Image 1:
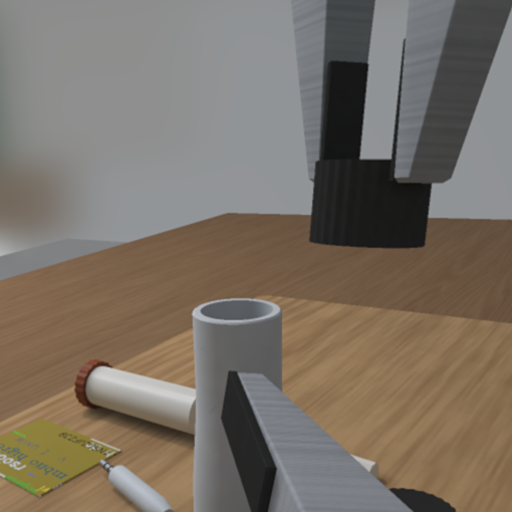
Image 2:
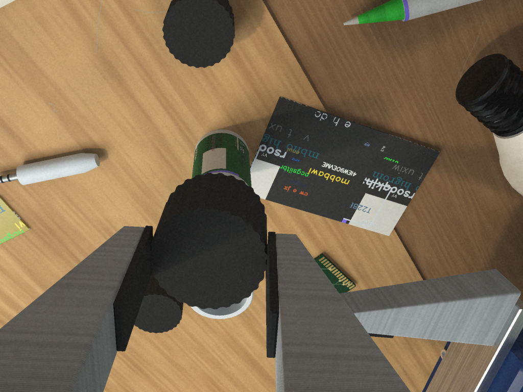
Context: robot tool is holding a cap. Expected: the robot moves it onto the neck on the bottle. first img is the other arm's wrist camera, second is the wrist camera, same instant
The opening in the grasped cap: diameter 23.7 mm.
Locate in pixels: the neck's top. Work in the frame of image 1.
(236, 309)

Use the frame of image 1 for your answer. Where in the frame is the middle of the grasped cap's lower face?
(365, 243)

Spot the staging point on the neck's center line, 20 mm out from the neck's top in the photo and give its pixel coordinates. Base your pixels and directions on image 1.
(234, 231)

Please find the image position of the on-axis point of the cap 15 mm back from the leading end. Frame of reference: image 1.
(370, 185)

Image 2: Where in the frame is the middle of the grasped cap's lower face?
(215, 220)

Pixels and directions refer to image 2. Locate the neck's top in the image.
(219, 295)

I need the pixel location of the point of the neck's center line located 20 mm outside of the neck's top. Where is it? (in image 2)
(219, 341)

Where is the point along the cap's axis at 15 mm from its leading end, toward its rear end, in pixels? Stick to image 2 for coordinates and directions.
(210, 248)

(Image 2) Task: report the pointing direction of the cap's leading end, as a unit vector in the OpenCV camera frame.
[0.00, -0.42, 0.91]

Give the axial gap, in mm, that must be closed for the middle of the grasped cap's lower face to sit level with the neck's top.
12.0 mm

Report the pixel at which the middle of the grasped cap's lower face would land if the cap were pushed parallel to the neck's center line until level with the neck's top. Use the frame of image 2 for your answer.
(215, 197)

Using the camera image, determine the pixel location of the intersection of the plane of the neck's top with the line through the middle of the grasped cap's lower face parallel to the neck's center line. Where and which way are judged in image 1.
(363, 287)

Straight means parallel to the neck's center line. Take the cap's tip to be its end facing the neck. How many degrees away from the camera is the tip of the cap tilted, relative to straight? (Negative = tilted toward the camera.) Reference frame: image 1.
-7°

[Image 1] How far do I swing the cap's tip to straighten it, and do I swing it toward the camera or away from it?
7°, away from the camera

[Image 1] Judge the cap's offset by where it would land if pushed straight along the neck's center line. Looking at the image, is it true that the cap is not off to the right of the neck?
No

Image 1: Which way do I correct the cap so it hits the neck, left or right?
left

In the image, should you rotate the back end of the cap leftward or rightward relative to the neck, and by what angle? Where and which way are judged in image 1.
Leftward, 4°

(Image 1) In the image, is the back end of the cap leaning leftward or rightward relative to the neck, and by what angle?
Rightward, 4°

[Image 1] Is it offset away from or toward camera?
Away

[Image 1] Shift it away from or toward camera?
Toward
